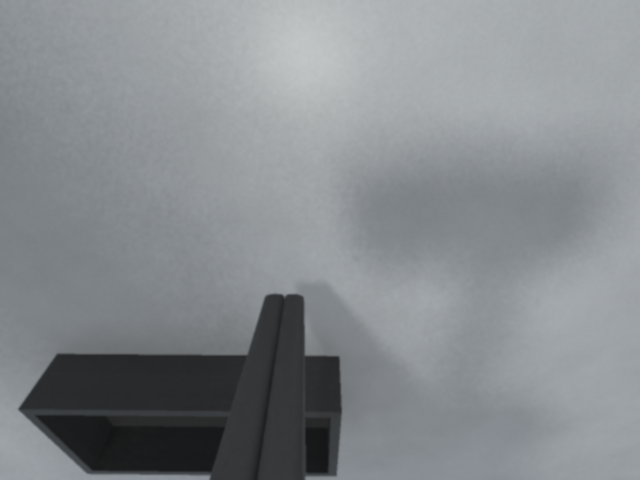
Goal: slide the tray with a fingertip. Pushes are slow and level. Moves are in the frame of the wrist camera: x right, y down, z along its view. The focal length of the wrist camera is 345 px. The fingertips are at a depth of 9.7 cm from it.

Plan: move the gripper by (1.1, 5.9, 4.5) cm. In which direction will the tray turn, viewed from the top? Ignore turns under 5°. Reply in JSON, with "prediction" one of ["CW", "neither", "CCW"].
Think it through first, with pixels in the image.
The push goes from (285, 302) to (322, 425).
In the image, it goes mostly down.
The center of mass is at (207, 410). Projected to the push's height, it's at (200, 437).
The push's line passes right of the center of mass.
Pushing down, right of the center of mass, turns it clockwise.
Answer: {"prediction": "CW"}
